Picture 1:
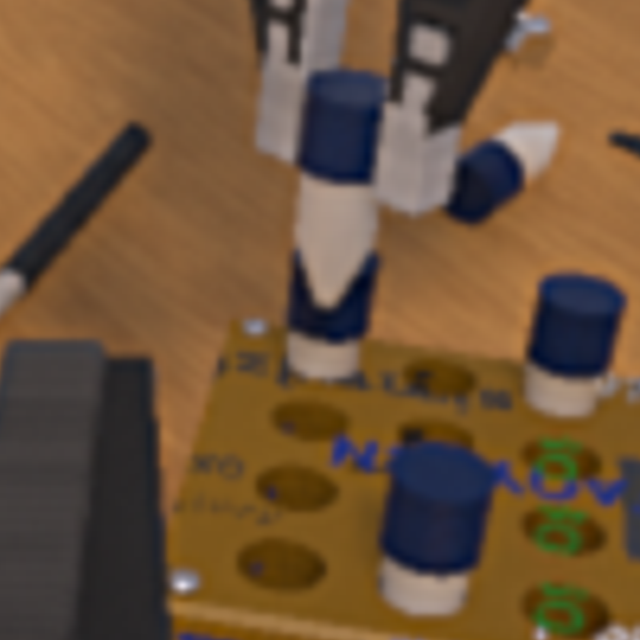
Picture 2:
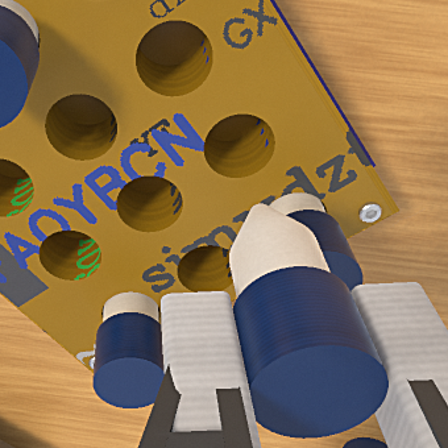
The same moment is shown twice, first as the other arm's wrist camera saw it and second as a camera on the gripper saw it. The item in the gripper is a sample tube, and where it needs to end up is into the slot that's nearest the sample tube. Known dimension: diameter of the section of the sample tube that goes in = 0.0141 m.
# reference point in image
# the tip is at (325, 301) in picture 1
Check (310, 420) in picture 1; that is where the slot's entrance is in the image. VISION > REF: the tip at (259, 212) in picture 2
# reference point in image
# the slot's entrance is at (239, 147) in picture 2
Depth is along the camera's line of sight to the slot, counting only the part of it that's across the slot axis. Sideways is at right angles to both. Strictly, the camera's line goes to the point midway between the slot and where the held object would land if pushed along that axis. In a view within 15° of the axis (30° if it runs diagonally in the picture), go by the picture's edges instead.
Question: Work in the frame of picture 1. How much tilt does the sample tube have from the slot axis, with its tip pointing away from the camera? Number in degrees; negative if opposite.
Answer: 0
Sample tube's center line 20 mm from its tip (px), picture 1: (339, 199)
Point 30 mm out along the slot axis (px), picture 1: (329, 277)
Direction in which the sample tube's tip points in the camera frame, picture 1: [-0.08, 0.85, 0.52]
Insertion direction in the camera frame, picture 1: [-0.09, 0.85, 0.52]
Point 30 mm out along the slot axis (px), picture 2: (263, 227)
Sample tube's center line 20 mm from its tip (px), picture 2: (282, 285)
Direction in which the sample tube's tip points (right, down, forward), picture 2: [0.00, -0.58, 0.82]
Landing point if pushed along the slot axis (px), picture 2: (239, 146)
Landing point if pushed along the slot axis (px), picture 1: (309, 420)
